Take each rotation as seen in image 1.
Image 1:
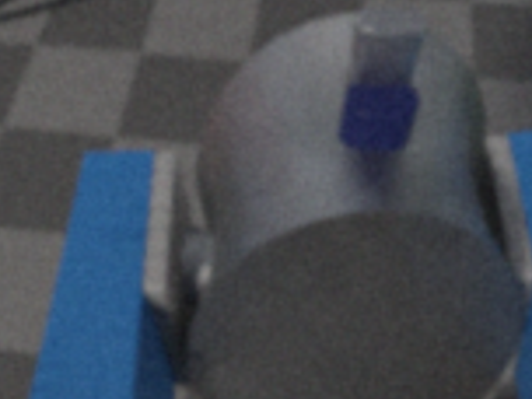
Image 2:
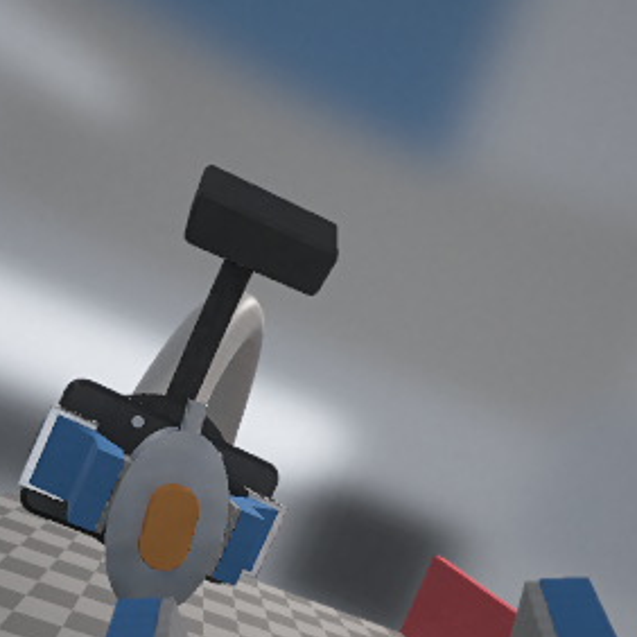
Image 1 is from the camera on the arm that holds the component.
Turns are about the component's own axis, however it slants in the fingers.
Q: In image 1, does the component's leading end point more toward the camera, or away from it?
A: away
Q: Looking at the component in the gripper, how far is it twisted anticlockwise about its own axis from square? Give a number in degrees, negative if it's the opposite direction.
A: -8
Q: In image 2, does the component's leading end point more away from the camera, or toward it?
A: toward
